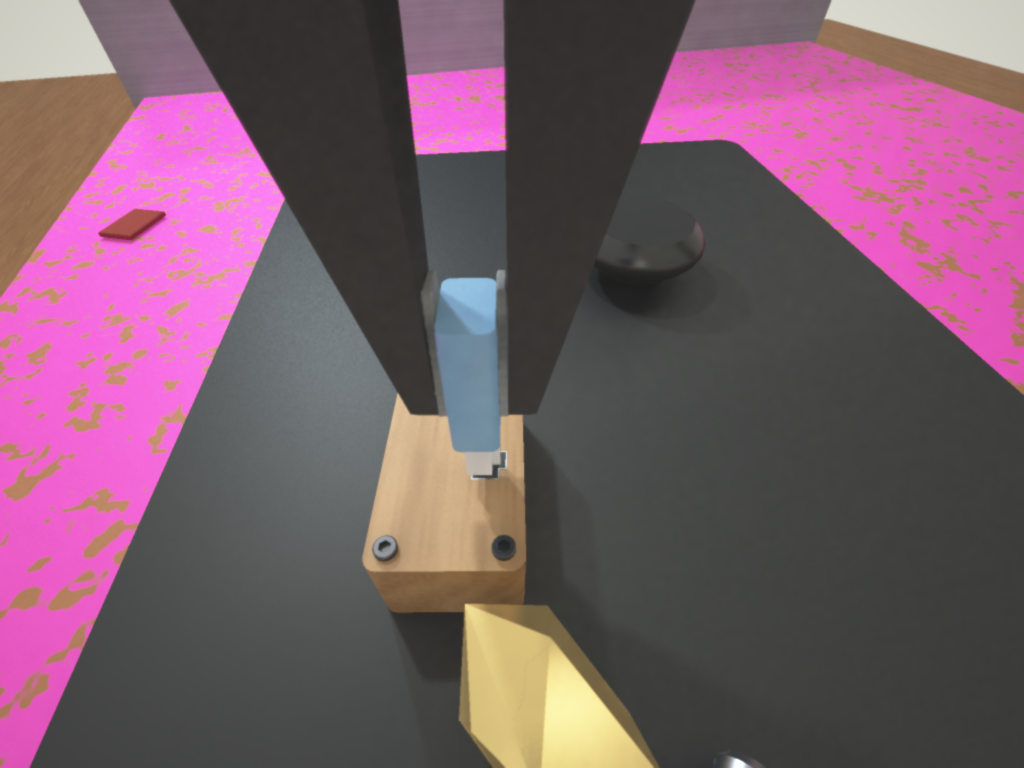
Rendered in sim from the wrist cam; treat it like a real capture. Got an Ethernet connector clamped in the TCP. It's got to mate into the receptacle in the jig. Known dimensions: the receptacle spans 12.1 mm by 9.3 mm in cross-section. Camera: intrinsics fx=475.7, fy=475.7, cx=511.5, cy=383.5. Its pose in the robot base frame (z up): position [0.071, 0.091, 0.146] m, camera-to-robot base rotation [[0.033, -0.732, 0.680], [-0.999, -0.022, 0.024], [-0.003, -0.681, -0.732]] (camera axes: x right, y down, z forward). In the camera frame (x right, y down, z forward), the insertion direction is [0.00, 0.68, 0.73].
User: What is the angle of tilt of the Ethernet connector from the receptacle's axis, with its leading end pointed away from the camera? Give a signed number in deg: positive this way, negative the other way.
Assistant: 0.0
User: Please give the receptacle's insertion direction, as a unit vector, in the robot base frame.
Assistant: [0.00, 0.00, -1.00]
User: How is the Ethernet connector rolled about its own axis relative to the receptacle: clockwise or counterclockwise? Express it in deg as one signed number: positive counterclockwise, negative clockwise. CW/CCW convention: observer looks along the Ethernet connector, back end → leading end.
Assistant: 0.0
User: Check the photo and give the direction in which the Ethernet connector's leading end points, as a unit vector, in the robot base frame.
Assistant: [0.00, 0.00, -1.00]
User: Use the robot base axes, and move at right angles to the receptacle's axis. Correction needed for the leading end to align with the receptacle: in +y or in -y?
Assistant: -y
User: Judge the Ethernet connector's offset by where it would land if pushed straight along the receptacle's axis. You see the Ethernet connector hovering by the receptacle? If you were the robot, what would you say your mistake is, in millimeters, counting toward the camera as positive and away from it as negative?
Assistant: +3 mm
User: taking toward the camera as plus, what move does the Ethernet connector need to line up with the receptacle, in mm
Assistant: -3 mm
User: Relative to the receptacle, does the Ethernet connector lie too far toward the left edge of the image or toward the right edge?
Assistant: It lies too far toward the left edge.
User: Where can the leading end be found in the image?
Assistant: (480,457)
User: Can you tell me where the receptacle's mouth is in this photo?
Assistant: (485,460)
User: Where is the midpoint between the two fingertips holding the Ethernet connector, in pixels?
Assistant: (474,405)
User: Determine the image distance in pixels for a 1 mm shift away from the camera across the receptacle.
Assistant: 2.9
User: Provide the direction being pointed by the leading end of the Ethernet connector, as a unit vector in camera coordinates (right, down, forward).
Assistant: [0.00, 0.68, 0.73]
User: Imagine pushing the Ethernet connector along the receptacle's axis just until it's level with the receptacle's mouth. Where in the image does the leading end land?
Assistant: (481,469)
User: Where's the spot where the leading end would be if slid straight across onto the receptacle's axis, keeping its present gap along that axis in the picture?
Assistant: (484,448)
